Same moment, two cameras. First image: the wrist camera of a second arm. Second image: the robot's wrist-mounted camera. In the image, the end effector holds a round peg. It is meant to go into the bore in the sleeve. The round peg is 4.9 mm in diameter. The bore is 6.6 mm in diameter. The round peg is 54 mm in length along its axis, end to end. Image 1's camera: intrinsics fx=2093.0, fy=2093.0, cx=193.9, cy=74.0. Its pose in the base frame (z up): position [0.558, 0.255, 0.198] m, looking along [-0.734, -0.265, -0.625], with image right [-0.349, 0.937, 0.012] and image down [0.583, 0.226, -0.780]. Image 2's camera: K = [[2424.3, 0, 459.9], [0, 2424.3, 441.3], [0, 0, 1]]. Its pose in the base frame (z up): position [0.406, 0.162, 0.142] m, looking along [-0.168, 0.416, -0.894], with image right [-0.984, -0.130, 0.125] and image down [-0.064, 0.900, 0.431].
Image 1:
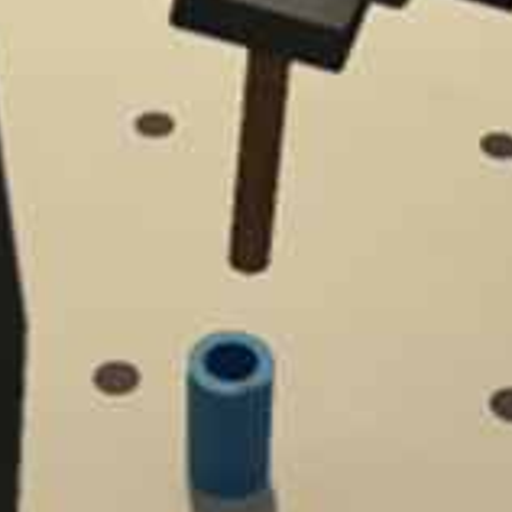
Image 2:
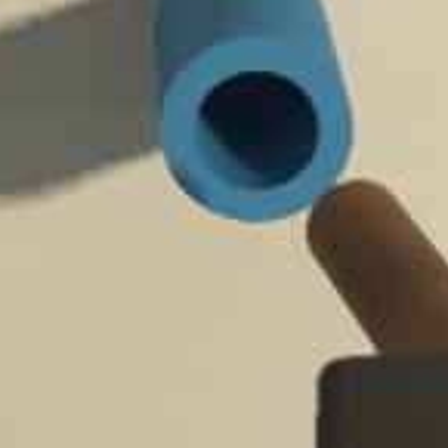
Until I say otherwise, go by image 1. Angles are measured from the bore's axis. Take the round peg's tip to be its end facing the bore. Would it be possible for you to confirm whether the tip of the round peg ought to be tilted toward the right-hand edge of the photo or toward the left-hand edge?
It ought to be tilted toward the right-hand edge.
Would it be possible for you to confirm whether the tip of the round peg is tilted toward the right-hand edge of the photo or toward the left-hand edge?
It is tilted toward the left-hand edge.
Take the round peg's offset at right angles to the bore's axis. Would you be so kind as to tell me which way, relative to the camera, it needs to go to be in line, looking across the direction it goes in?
Toward the camera
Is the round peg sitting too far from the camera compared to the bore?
Yes
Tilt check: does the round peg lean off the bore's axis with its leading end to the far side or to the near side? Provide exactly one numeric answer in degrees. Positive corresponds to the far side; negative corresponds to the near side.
-10
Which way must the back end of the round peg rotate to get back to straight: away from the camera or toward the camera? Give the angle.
Toward the camera, 10°
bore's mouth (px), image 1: [231, 361]
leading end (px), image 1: [248, 265]
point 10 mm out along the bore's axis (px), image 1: [233, 300]
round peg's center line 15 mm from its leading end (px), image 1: [259, 153]
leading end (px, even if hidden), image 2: [352, 223]
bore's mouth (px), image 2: [257, 131]
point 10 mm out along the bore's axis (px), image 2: [267, 195]
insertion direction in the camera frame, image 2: [-0.12, -0.43, 0.89]
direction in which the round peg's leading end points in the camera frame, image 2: [-0.30, -0.43, 0.85]
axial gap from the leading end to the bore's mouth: 12.1 mm
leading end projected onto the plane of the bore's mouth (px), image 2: [332, 144]
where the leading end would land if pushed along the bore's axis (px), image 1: [245, 338]
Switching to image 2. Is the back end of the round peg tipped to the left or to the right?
right
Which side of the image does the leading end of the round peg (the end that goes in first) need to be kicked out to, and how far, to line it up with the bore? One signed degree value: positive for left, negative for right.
-10°
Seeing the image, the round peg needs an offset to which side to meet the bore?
The left
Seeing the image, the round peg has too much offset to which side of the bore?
The right
